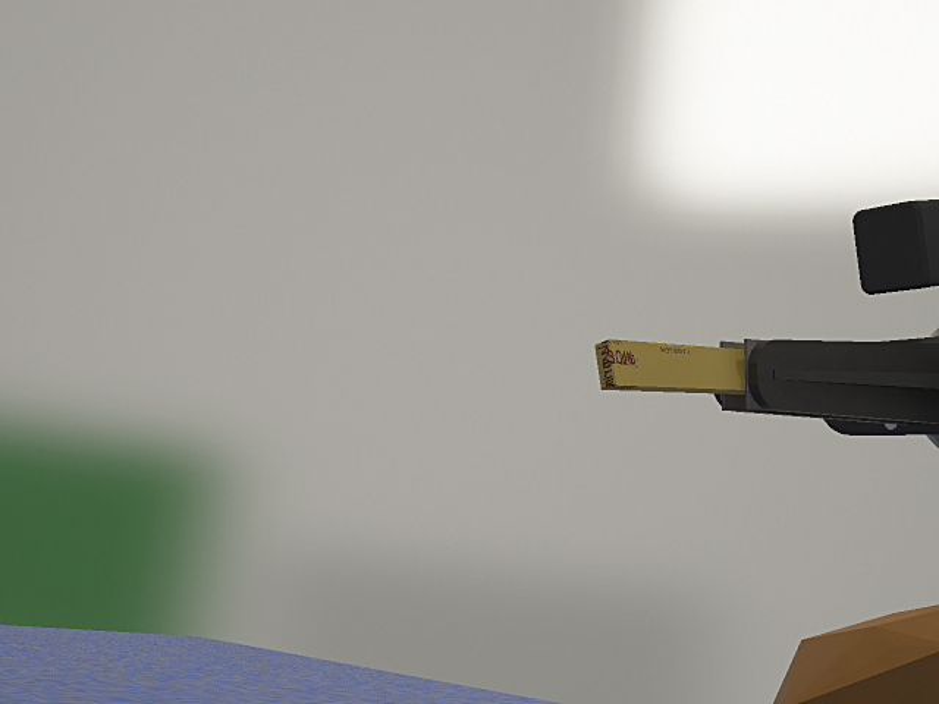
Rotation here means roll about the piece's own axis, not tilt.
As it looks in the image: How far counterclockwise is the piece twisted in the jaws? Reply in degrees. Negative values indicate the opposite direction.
9.9
